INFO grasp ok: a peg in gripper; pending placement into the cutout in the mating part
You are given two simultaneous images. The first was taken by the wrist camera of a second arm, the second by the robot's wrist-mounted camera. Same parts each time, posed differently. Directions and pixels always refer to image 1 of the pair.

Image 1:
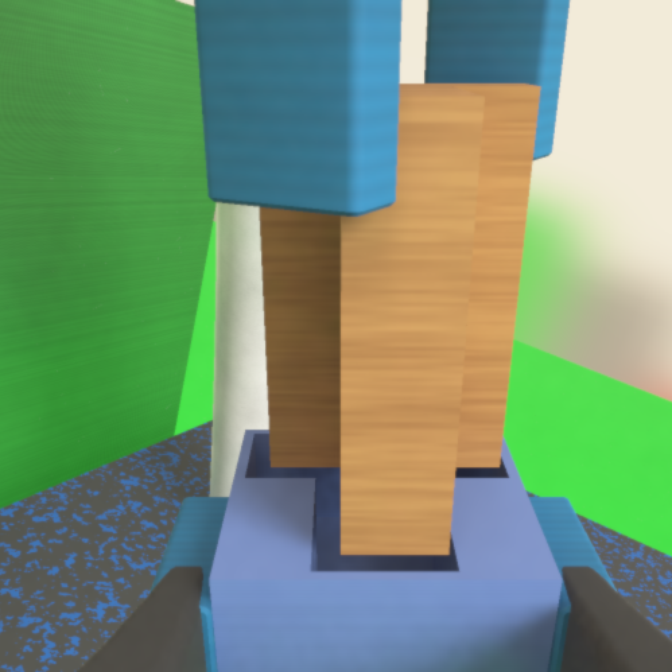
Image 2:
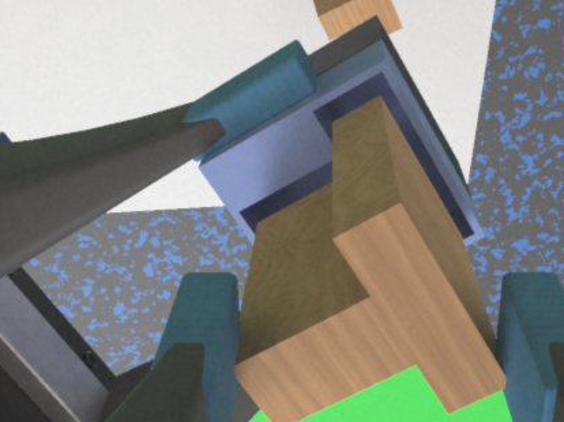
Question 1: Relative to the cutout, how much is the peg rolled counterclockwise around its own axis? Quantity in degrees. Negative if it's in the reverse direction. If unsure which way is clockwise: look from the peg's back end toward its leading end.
0
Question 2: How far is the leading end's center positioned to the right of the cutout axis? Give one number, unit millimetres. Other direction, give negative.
1.3
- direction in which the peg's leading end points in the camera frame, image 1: [0.00, 0.88, 0.48]

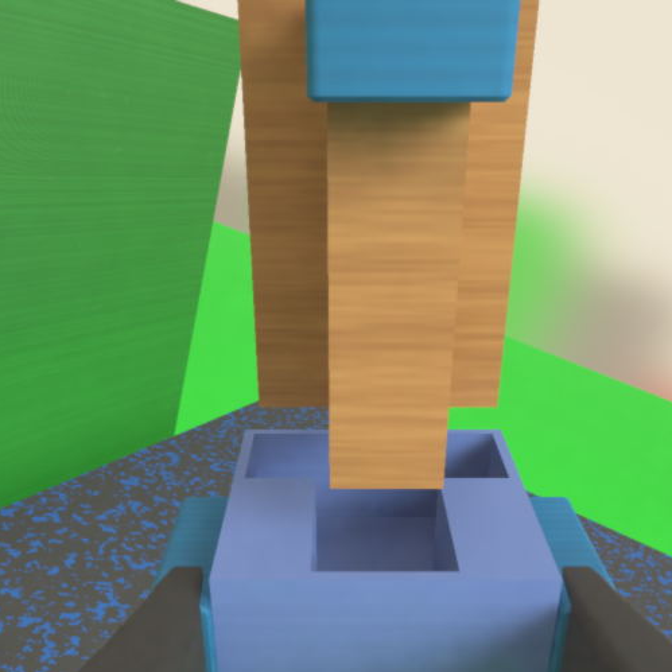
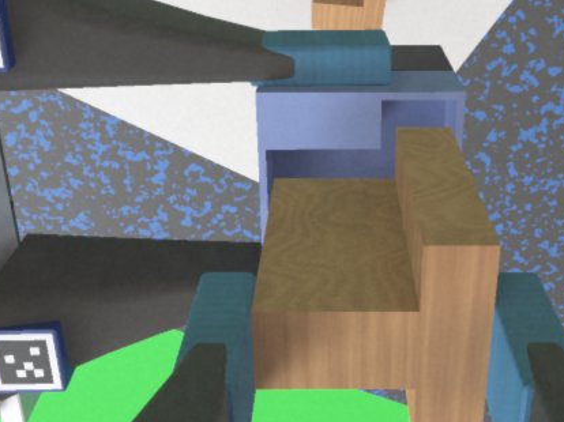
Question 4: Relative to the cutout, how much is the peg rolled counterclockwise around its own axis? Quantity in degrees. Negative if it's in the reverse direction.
0
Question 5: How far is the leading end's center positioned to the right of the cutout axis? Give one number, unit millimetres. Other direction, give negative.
0.0
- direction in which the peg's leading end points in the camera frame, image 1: [0.00, 0.87, 0.49]

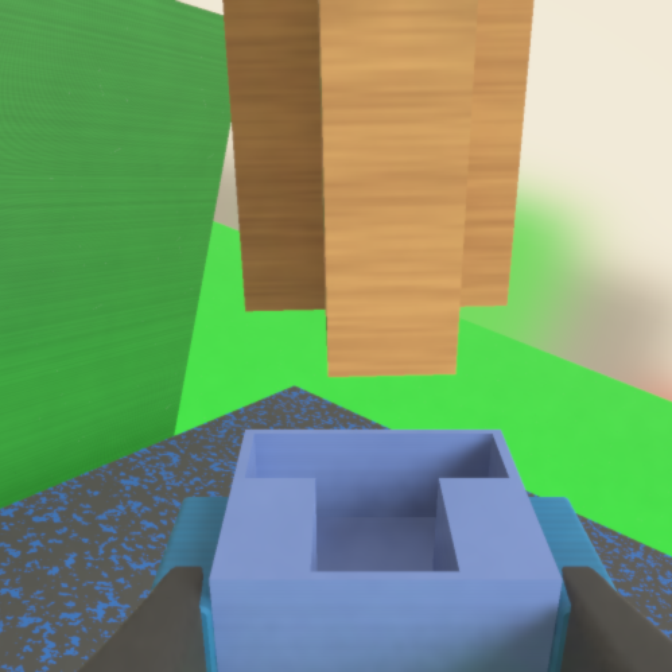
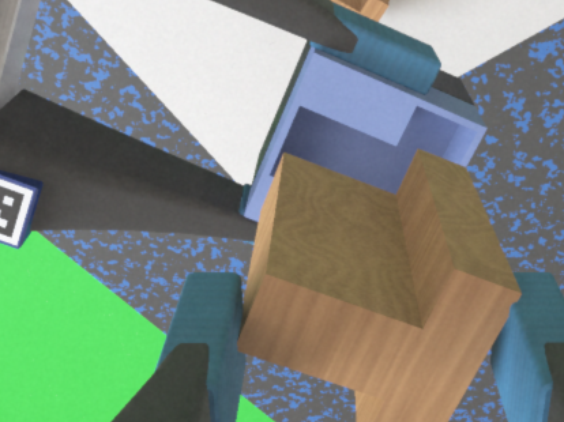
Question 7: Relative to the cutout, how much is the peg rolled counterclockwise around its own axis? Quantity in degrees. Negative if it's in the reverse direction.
2
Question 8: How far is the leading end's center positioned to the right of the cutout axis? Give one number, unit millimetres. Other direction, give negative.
-0.3
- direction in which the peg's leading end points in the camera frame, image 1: [0.01, 0.87, 0.49]

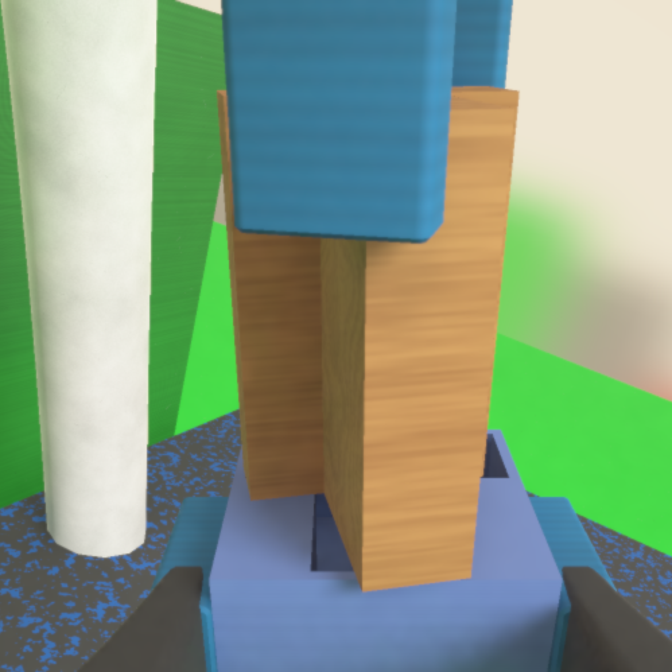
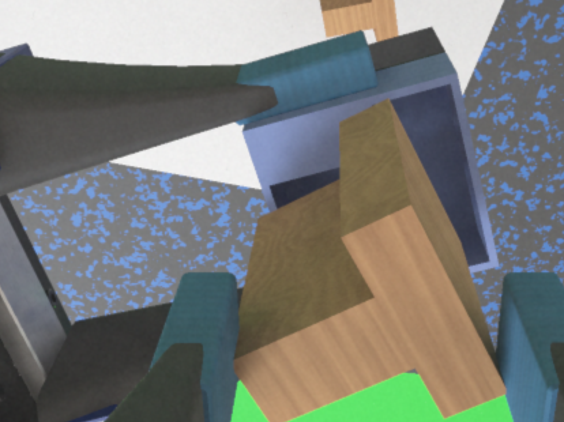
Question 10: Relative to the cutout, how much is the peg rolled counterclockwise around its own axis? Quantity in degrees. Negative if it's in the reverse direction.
12
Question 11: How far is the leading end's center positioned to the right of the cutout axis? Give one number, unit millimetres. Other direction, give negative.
0.5
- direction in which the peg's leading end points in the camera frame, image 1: [0.00, 0.87, 0.49]

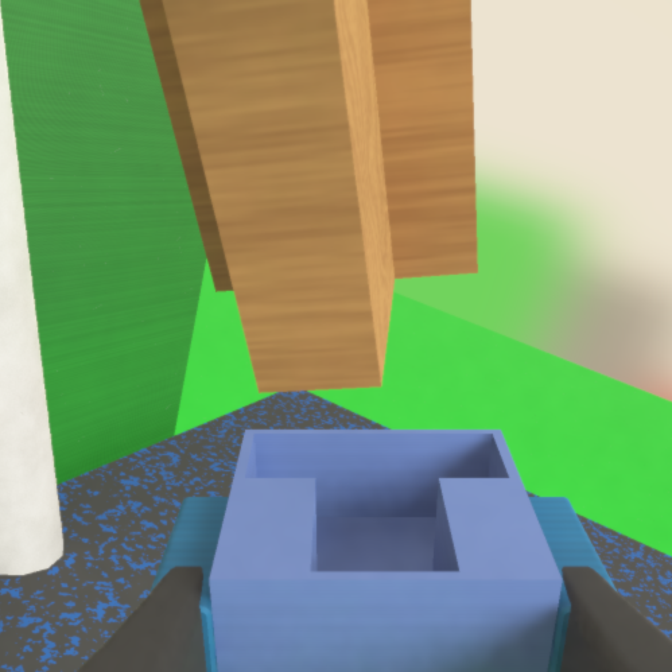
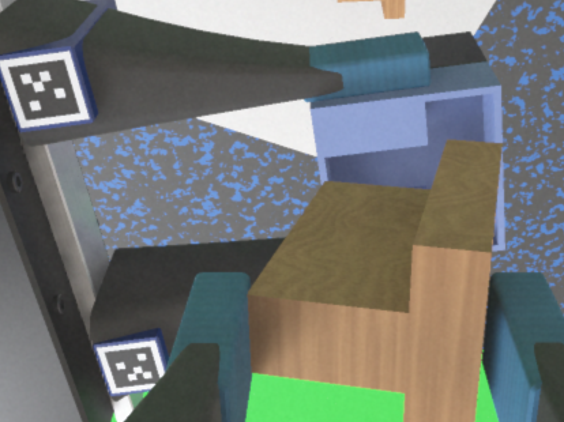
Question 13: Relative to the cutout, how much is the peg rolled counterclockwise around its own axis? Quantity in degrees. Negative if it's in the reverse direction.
-7
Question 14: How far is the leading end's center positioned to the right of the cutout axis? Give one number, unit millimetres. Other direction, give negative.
-5.9
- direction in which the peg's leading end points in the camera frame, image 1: [0.14, 0.74, 0.66]
